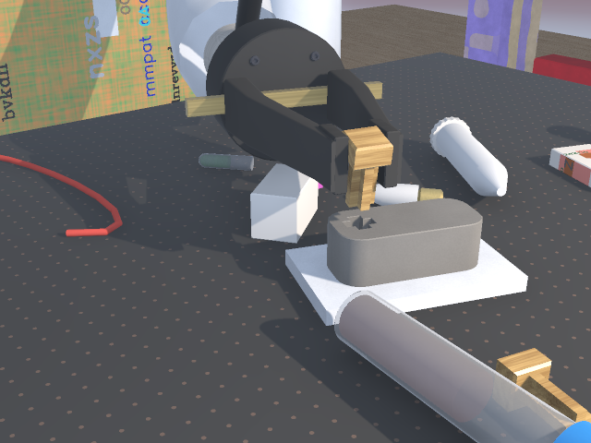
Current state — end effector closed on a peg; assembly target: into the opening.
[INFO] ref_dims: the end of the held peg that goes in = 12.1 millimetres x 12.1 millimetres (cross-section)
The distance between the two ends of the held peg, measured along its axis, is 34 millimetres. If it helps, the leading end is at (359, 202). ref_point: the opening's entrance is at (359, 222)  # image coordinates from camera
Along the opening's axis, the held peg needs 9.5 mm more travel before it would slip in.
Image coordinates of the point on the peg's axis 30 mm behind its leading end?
(366, 144)

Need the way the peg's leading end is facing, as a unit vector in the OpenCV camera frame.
[-0.04, 0.80, 0.60]

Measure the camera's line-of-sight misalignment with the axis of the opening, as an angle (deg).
65°

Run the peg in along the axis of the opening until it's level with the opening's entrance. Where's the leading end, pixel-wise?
(358, 222)

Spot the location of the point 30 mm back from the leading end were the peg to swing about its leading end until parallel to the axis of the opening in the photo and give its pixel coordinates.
(362, 138)

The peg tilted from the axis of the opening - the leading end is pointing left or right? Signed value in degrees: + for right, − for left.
-3

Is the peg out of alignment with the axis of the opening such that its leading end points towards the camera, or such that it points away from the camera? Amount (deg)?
Away, 12°

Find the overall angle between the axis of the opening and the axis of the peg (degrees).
12°
